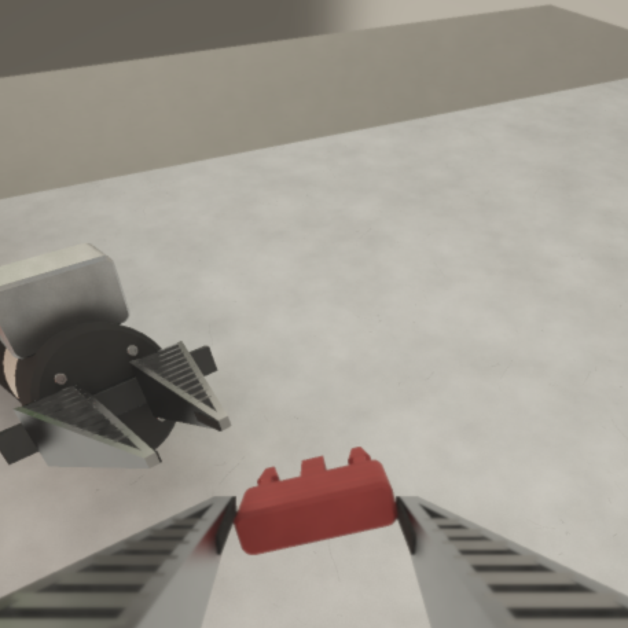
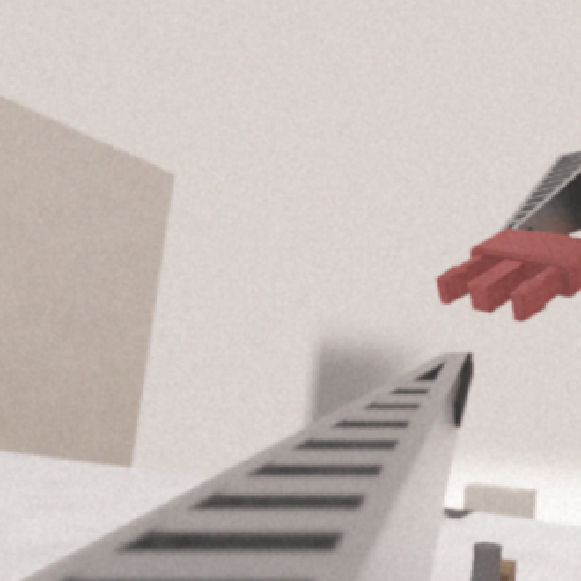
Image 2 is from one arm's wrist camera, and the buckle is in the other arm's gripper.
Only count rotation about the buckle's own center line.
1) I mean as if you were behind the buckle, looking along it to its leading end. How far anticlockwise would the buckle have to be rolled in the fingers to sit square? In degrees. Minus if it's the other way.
-14
